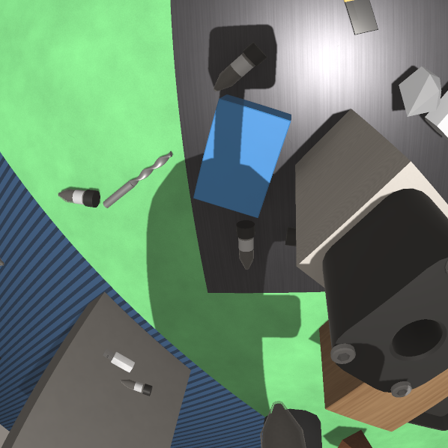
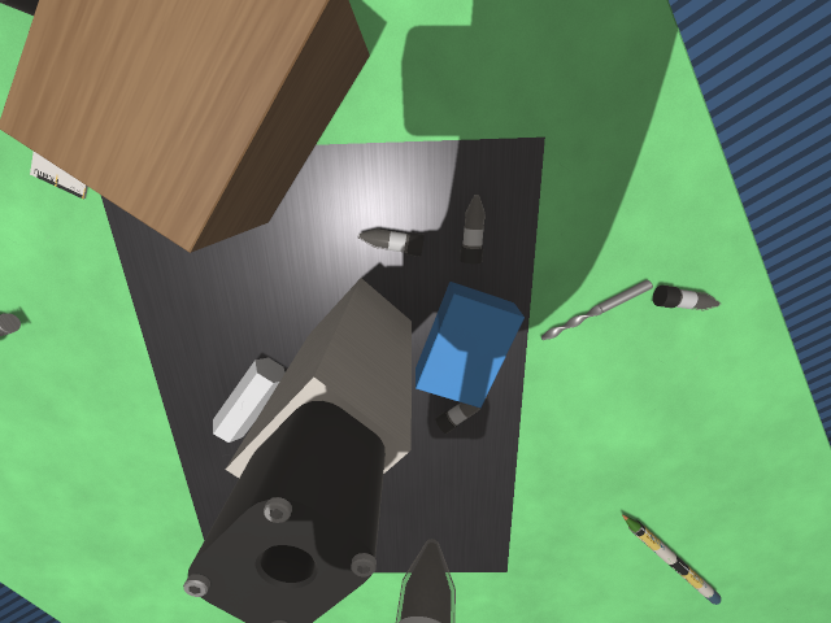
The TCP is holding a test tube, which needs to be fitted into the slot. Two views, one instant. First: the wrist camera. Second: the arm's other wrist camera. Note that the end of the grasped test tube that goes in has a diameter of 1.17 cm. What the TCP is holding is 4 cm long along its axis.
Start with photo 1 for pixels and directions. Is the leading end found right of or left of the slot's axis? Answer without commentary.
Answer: Left
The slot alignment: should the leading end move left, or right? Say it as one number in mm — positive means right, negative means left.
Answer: 42.4
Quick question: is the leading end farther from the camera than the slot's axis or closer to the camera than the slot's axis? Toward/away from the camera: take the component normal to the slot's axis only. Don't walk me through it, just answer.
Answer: Farther
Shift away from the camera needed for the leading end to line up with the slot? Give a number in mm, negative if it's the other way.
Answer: -10.5
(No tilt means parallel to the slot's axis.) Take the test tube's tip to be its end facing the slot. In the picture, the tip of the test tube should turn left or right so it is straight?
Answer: right
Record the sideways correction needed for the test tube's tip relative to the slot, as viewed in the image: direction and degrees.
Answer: Right, 7.5°
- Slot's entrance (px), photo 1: (418, 341)
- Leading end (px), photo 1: (277, 403)
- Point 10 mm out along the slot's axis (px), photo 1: (428, 368)
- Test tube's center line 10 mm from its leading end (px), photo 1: (281, 432)
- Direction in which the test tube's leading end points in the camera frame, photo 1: [-0.12, -0.45, 0.89]
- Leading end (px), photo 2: (432, 543)
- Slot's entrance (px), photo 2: (286, 567)
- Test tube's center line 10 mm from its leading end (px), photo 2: (428, 585)
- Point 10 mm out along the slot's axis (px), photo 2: (274, 606)
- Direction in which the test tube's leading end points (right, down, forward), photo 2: [0.15, -0.35, 0.93]
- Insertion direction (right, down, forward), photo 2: [0.01, -0.35, 0.94]
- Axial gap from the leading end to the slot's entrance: 6.7 mm
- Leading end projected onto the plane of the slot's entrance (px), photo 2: (431, 519)
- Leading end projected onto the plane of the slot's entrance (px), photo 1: (278, 385)
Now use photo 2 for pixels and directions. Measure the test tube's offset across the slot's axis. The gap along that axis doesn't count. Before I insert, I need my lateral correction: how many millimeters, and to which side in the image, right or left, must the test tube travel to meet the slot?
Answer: 36.3 mm, left
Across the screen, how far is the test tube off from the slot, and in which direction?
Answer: 36.3 mm to the right
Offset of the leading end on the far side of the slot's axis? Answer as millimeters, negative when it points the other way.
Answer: -24.4
